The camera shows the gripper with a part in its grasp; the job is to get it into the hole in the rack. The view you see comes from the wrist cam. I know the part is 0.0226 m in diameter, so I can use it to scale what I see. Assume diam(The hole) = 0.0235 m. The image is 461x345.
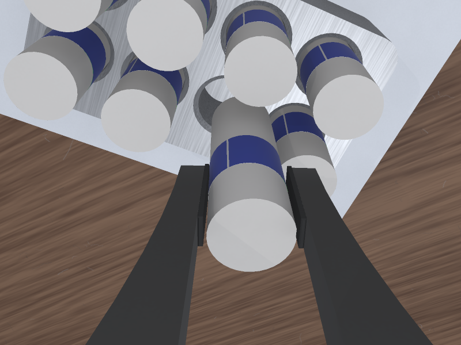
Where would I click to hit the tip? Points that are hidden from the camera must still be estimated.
(240, 122)
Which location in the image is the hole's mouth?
(226, 107)
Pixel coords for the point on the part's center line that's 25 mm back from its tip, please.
(243, 151)
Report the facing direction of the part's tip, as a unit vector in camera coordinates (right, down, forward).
[-0.03, -0.48, 0.88]
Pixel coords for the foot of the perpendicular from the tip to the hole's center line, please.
(225, 122)
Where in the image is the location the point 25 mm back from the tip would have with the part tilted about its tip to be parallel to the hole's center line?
(241, 153)
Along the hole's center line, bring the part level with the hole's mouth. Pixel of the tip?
(240, 107)
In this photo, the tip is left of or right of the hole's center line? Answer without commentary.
Right
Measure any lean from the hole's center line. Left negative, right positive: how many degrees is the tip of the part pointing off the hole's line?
-2°
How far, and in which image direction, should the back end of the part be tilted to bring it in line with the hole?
2° to the left
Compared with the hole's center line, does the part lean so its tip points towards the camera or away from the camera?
Away
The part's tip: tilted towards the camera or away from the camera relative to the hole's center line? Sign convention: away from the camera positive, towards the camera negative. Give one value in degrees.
2
